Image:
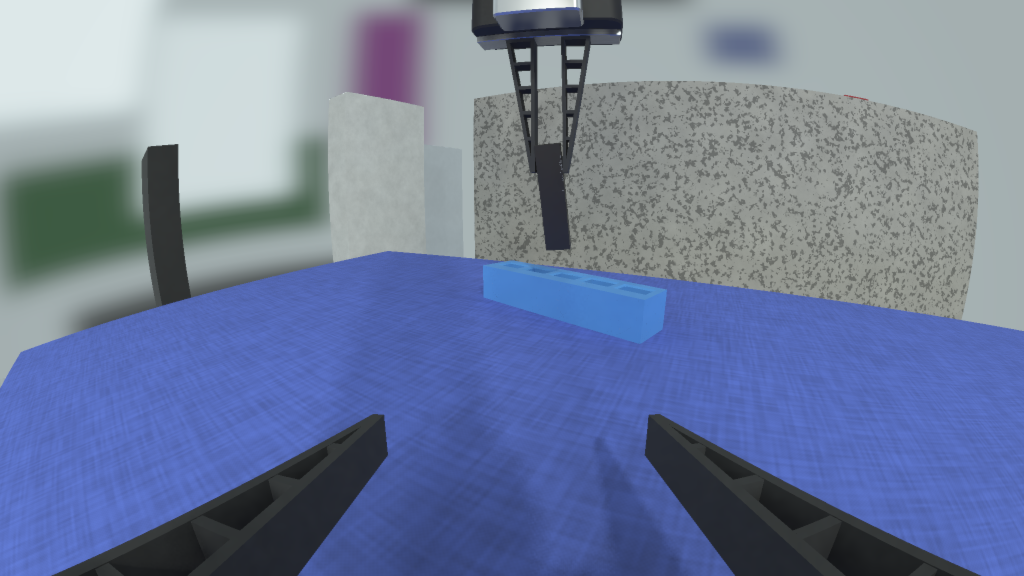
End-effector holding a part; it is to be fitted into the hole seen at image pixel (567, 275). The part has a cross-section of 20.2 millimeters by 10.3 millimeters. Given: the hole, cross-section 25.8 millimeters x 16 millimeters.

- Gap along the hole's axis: 25 mm
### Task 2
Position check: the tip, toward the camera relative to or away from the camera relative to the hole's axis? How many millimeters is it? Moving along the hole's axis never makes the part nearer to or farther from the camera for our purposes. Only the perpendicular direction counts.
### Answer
Unclear from this view: probably between 15 mm toward and 3 mm away. I'd look again from closer, or from another side.
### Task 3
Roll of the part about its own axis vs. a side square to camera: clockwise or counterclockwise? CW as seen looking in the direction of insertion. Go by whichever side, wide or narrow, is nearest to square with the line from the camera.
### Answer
Clockwise
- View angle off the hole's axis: 78°
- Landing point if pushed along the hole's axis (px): (558, 277)
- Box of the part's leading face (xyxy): [546, 246, 570, 250]
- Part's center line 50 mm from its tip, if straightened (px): (559, 188)
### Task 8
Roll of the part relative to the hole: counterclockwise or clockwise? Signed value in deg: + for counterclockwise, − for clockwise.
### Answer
33
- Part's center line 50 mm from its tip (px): (552, 189)
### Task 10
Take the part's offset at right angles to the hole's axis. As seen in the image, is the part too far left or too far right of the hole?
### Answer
Too far left
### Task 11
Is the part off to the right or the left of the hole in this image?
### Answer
The left
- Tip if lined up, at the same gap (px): (568, 246)
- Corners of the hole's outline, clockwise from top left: (550, 274), (561, 271), (584, 276), (573, 279)
